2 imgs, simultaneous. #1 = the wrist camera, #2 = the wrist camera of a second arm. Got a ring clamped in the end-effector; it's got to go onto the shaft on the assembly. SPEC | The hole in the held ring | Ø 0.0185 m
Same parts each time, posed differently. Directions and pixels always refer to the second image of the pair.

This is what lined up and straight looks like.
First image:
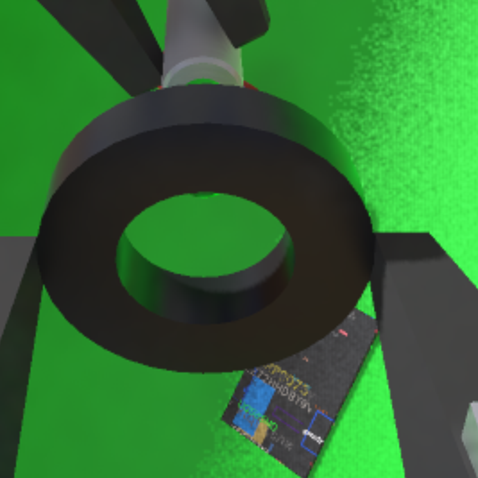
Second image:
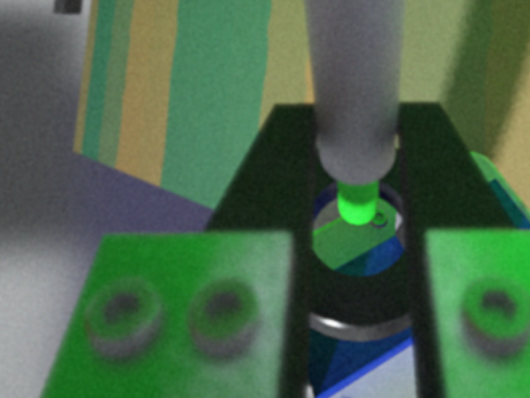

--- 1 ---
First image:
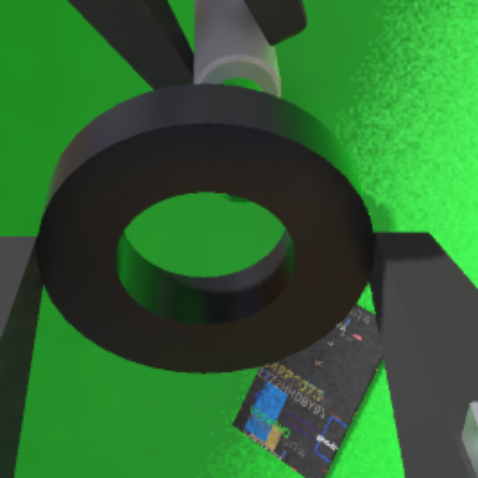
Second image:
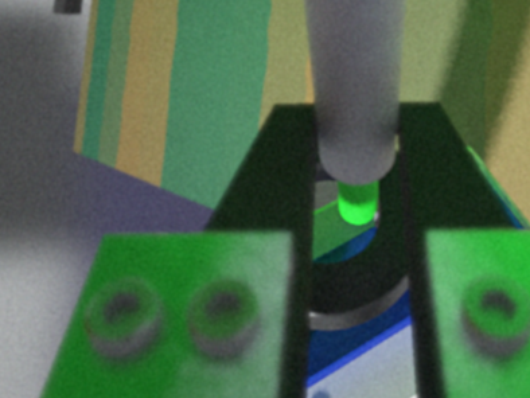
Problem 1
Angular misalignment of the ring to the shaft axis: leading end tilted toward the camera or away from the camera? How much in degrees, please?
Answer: 0.1° toward
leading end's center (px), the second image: (327, 209)
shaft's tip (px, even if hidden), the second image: (358, 207)
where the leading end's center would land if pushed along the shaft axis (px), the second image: (327, 206)

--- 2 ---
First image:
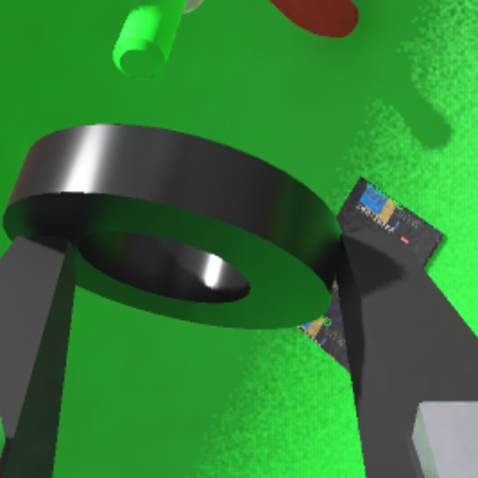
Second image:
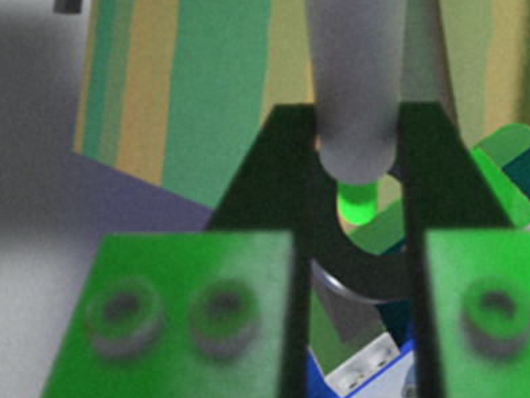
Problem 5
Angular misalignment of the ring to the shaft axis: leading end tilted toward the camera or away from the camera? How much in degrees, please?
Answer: 13.4° toward
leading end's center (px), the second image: (381, 206)
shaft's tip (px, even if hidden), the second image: (358, 207)
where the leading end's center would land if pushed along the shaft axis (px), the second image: (383, 162)
